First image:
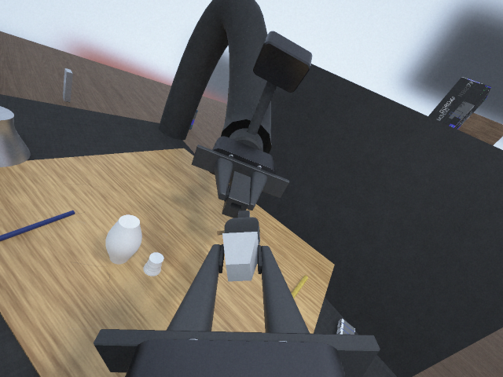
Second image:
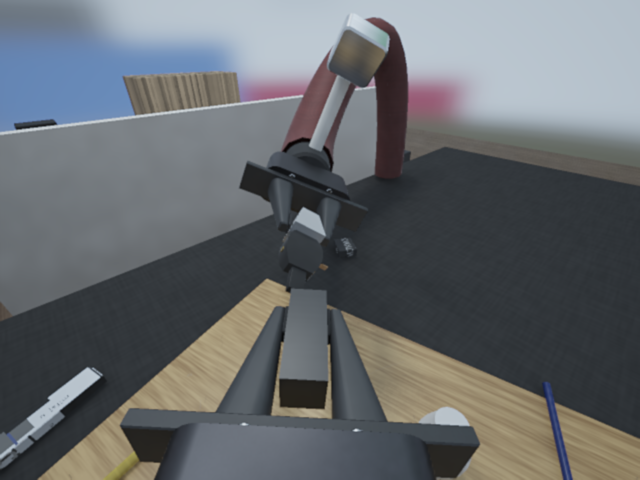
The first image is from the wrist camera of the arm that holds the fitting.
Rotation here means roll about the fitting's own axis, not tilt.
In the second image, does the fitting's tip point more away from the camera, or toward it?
Toward
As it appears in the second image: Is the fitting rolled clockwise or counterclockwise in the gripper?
Clockwise
